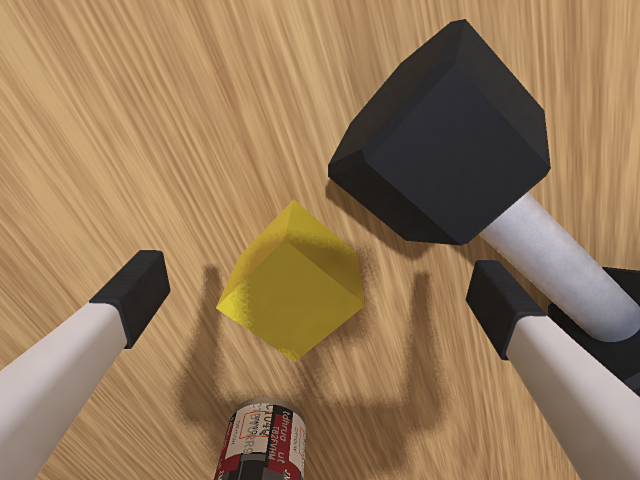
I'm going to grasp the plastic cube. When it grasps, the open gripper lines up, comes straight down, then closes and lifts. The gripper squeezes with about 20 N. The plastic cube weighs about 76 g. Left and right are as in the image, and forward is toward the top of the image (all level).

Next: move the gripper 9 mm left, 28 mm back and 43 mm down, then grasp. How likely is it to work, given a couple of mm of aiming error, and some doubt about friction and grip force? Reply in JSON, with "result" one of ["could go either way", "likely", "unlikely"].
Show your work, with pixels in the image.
Open fingertips: (198, 273) and (404, 280)
Their height above the table: 22 mm
Way in: clear.
The fingers overlap it by 22 mm from their tips.
Width at the pads: 61 mm
Once gripped, the pads press on it head-on.
Weight: about 76 g
Center of mass: (294, 277), 1 mm horizontally from the middle of where it's gripped
The pads can hold that.
Answer: {"result": "likely"}

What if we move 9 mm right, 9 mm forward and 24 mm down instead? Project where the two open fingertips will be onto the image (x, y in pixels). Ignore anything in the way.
(212, 217) and (474, 225)

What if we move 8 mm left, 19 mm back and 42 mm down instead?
(195, 258) and (409, 264)
